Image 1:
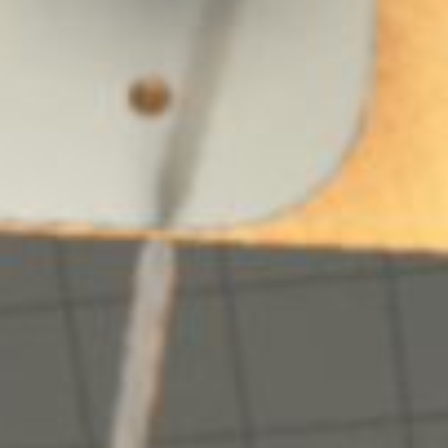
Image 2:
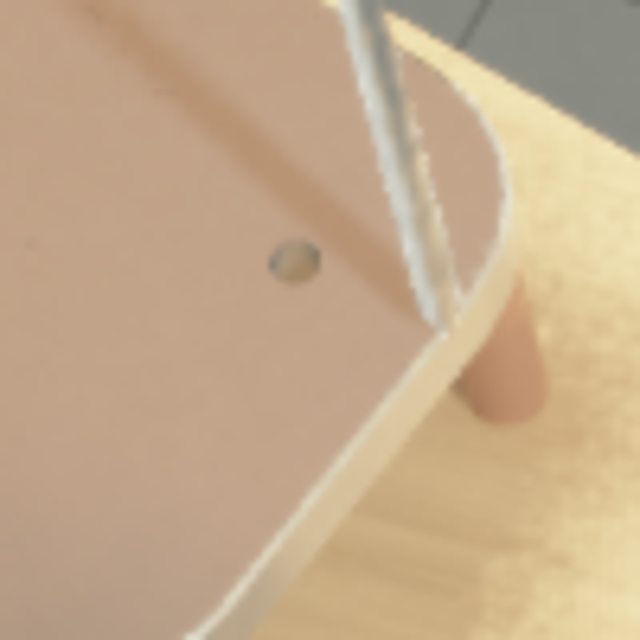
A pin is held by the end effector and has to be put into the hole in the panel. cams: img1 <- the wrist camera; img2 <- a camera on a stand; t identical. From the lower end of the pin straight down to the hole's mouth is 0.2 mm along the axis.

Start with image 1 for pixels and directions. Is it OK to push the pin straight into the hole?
No. Move the pin 1.8 mm left and 10.0 mm closer to the camera. Then slide it straight in.
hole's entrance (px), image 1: (150, 96)
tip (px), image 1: (161, 235)
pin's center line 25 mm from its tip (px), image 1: (135, 403)
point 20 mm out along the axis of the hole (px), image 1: (136, 207)
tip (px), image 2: (448, 332)
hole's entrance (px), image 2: (295, 262)
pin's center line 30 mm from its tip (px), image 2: (385, 95)
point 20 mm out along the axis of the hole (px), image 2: (249, 94)
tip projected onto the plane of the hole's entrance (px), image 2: (448, 333)
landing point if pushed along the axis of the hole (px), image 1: (161, 234)
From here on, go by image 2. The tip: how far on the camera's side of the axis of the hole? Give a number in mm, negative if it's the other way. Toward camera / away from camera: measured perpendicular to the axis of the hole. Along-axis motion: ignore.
7.0
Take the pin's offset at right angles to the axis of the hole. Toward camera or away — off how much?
7.0 mm toward the camera.
